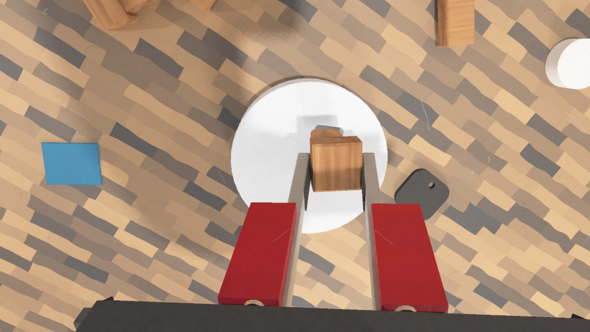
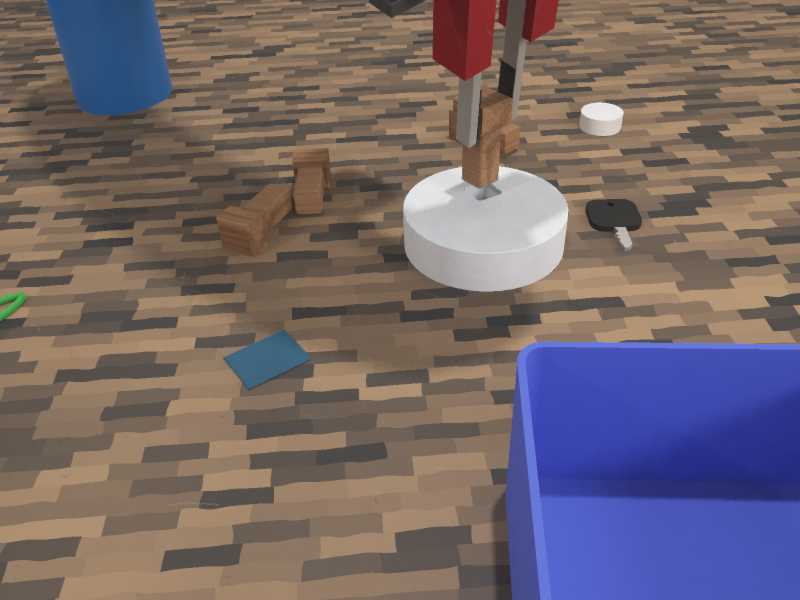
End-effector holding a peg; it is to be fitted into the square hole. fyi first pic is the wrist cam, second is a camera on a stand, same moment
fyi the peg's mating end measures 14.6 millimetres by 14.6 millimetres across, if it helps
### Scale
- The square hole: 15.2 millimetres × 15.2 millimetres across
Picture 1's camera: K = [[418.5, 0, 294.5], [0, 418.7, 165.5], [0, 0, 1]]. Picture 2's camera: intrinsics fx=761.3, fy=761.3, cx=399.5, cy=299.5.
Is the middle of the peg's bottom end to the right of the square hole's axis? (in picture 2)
no
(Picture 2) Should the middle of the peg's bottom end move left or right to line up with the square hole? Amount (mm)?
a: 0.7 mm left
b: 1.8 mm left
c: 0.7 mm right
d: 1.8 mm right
d
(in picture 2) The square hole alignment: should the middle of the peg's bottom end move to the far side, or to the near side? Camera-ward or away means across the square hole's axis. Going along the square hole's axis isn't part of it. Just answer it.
far side
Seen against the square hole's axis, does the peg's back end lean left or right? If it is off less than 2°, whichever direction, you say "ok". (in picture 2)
ok
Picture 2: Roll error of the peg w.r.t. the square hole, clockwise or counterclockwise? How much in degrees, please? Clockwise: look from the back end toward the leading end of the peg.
9.9° counterclockwise
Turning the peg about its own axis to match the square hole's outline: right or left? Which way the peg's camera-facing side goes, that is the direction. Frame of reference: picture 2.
left
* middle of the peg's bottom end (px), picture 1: (324, 142)
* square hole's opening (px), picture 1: (327, 140)
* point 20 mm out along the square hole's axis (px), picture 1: (332, 149)
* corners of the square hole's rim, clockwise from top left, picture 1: (315, 124), (343, 128), (339, 155), (311, 152)
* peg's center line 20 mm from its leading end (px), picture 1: (329, 152)
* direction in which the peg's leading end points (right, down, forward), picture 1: [-0.05, -0.28, 0.96]
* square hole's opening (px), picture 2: (482, 190)
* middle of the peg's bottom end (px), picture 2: (479, 179)
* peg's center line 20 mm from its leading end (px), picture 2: (481, 144)
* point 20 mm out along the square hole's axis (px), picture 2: (484, 156)
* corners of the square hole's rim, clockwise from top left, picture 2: (463, 188), (486, 180), (503, 192), (479, 201)
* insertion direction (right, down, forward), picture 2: [0.03, 0.78, 0.63]
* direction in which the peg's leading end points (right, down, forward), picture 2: [0.03, 0.78, 0.63]
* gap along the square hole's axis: 7.5 mm
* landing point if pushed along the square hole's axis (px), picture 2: (479, 191)
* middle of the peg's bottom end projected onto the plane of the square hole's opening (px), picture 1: (323, 139)
